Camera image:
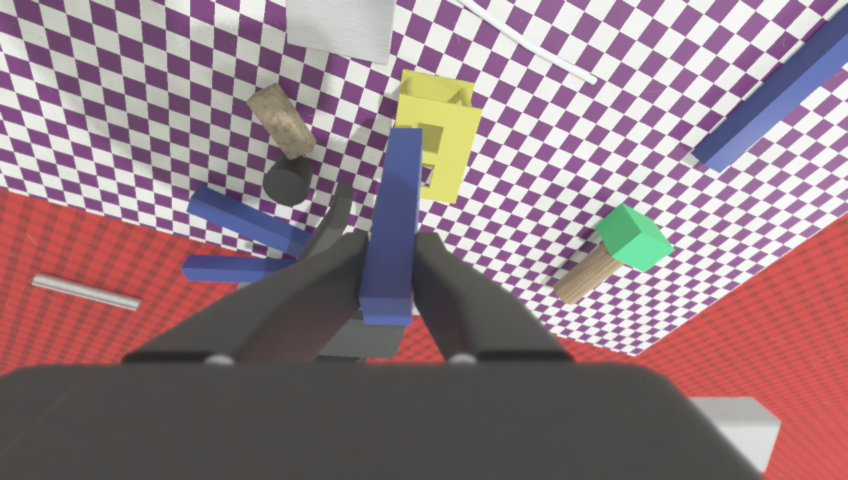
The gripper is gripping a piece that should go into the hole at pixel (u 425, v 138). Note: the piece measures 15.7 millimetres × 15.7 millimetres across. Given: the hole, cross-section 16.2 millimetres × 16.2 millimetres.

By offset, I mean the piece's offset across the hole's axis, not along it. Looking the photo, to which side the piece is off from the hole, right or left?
Left
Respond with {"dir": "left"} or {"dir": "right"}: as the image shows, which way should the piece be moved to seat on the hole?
{"dir": "right"}
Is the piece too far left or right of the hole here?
left
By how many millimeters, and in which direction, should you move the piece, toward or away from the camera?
4 mm away from the camera
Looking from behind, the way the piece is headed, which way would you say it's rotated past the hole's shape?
Counterclockwise.
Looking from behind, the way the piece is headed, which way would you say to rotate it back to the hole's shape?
Clockwise.
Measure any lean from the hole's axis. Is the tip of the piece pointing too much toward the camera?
Yes
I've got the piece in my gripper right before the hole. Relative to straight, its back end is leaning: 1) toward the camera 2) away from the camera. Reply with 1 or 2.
2
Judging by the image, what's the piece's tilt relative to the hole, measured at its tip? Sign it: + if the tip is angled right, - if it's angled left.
2°
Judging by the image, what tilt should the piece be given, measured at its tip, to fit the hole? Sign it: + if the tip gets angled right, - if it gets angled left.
-2°
